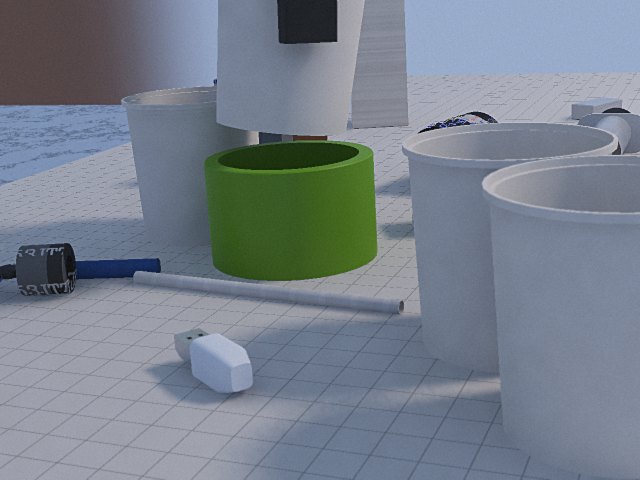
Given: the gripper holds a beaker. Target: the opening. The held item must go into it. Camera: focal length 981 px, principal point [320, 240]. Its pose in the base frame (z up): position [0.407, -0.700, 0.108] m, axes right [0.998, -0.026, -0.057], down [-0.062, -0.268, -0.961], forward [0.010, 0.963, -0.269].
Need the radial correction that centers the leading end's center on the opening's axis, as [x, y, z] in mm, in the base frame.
[2.1, -7.4, 0.0]

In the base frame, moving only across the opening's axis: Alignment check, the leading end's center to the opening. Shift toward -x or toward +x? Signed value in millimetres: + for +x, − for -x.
2.1

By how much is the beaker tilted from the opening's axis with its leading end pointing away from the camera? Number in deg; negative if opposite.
-2.0

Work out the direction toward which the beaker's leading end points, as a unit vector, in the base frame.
[-0.15, -0.04, -0.99]

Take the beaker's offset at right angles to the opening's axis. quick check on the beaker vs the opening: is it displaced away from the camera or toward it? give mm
away from the camera, 7.5 mm

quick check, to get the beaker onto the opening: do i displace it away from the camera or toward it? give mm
toward the camera, 7.5 mm

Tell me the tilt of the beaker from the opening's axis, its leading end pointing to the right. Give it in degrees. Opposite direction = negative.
-8.4

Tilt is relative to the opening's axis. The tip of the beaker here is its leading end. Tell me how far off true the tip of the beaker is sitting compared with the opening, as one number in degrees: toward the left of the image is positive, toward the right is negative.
8.4°
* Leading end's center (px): [281, 125]
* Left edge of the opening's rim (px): [217, 159]
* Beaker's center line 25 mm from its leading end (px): [286, 60]
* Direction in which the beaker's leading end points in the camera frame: [-0.09, 0.97, 0.23]
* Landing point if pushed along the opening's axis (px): [283, 152]
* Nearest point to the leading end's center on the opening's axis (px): [286, 128]
